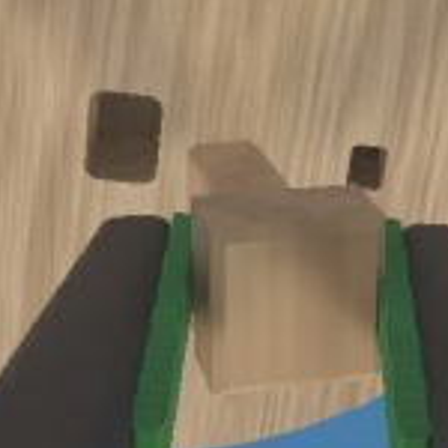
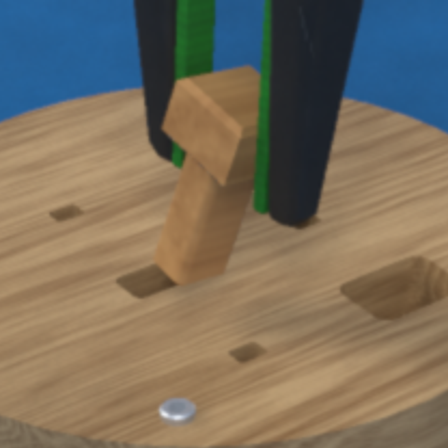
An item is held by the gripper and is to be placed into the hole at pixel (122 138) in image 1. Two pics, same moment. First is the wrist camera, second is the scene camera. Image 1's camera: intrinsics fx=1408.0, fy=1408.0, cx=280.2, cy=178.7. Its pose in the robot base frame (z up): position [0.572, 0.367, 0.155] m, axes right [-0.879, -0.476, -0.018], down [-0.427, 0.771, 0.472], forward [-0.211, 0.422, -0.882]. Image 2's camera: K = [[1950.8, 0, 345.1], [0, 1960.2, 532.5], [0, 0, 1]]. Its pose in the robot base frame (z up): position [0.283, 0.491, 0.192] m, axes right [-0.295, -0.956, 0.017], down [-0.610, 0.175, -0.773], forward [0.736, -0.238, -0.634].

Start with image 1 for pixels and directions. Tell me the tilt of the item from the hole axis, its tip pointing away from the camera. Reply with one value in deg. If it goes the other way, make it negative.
13
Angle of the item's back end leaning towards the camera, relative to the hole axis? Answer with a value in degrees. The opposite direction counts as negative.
13
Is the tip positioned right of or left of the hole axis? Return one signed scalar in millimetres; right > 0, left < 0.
11.3
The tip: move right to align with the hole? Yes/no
No
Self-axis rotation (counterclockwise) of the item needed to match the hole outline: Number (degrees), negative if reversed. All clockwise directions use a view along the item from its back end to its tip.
-6
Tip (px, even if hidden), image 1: (222, 188)
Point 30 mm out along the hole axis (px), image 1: (84, 287)
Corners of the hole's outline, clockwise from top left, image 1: (89, 88), (164, 97), (155, 186), (83, 177)
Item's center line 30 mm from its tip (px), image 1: (293, 298)
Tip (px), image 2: (188, 268)
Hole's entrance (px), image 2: (152, 279)
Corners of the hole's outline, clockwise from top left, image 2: (112, 279), (166, 258), (193, 279), (138, 300)
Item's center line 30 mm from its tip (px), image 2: (241, 111)
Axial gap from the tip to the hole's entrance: 8.0 mm
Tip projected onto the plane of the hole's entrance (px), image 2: (189, 310)
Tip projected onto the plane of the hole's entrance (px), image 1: (226, 154)
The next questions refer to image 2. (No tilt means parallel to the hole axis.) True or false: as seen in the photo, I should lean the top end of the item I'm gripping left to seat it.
True
